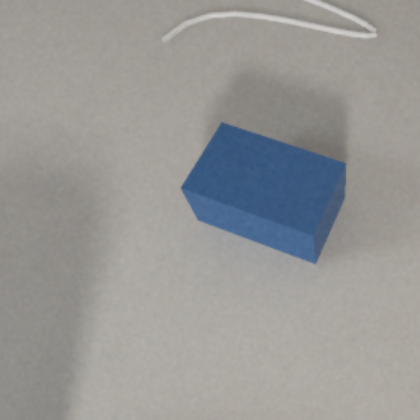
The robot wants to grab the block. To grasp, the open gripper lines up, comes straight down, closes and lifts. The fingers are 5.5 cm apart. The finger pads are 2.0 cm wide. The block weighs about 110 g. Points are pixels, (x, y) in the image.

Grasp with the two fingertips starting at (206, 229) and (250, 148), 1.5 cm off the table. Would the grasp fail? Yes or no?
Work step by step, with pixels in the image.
Way in: clear.
The fingers overlap it by 2.2 cm from their tips.
Width at the pads: 4.3 cm
Once gripped, the pads press on it head-on.
Weight: about 110 g
Center of mass: (268, 193), 2.4 cm horizontally from the middle of where it's gripped
The pads can hold that.
Answer: No
